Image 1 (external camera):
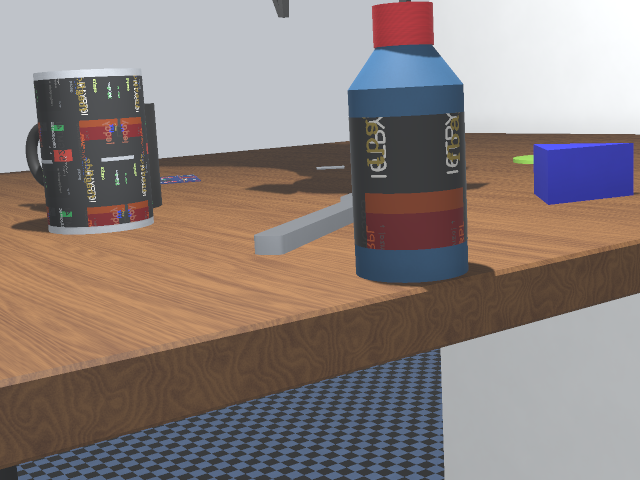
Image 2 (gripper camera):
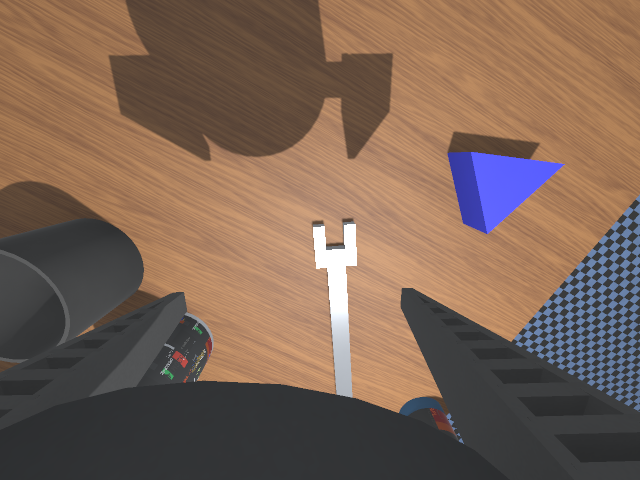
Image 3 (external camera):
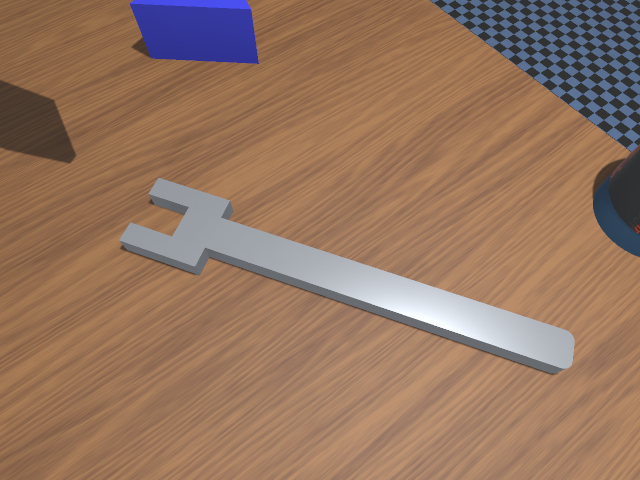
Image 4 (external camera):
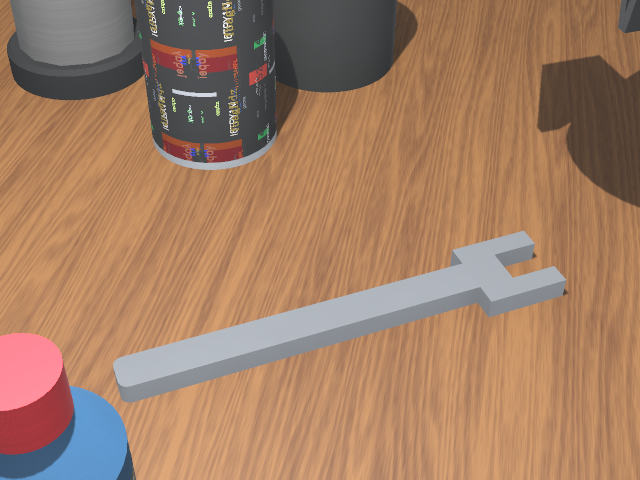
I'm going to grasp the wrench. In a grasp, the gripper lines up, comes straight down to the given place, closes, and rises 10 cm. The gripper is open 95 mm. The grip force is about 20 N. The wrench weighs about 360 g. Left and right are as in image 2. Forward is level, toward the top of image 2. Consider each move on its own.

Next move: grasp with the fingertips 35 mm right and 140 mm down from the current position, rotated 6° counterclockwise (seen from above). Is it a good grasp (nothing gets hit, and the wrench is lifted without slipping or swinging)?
No

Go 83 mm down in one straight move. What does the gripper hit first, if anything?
Nothing

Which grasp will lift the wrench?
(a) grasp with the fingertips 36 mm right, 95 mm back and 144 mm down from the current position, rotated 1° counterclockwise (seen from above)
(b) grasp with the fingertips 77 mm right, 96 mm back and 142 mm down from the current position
(a)

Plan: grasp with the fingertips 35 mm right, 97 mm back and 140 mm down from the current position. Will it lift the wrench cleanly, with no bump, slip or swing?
Yes.

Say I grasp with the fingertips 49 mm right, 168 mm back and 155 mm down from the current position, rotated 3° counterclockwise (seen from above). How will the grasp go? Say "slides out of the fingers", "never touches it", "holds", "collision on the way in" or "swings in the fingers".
collision on the way in
